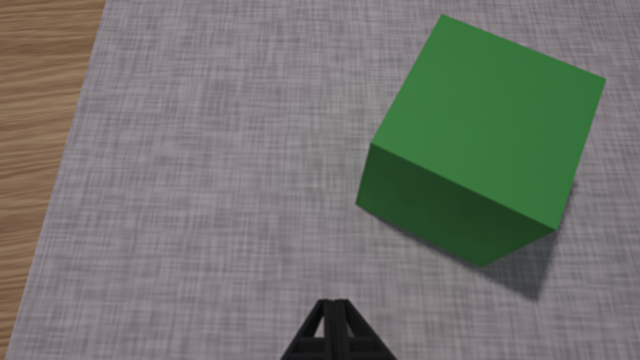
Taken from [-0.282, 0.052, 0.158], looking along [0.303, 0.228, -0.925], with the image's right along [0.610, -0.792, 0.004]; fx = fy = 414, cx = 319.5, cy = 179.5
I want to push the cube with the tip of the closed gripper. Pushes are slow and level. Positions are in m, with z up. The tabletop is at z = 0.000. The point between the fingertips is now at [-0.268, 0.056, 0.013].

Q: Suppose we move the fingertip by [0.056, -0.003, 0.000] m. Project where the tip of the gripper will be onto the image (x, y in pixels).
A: [429, 190]

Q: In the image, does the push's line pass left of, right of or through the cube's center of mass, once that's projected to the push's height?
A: Through it

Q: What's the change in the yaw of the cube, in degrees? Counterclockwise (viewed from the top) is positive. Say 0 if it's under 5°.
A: 0
